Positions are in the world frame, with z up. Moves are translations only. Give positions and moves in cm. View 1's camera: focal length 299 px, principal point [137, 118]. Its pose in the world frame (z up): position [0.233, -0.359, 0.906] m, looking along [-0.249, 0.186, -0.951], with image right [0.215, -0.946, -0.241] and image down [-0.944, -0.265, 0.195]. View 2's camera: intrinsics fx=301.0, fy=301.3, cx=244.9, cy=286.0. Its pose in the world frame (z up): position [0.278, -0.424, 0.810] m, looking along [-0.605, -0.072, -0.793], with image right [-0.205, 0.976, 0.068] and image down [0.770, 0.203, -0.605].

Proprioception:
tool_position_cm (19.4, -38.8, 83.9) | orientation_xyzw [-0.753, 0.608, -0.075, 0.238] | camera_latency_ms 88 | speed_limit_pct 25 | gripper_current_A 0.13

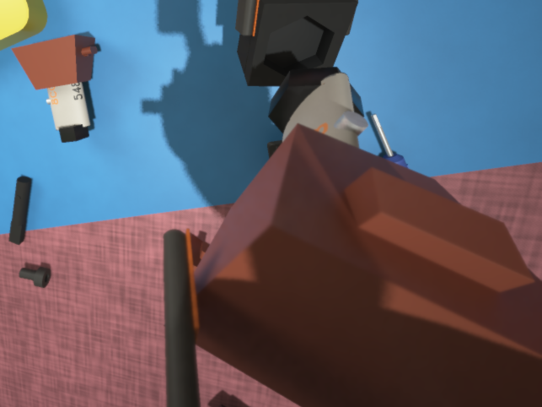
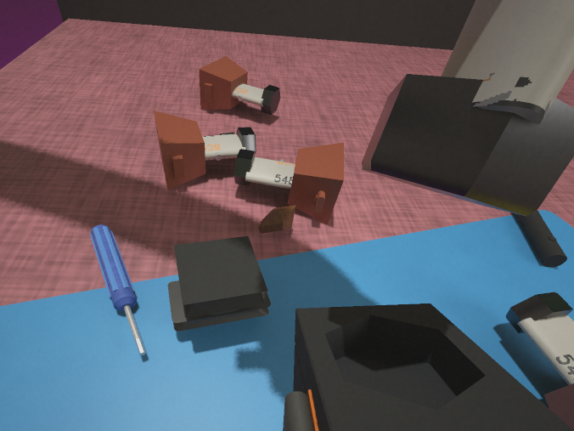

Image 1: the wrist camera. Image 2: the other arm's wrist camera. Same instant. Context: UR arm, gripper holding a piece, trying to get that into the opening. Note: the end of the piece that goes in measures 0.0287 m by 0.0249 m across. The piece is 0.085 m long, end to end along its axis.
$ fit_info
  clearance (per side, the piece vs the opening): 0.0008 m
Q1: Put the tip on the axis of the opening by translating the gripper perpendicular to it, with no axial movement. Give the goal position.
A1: (19.8, -39.0, 84.0)
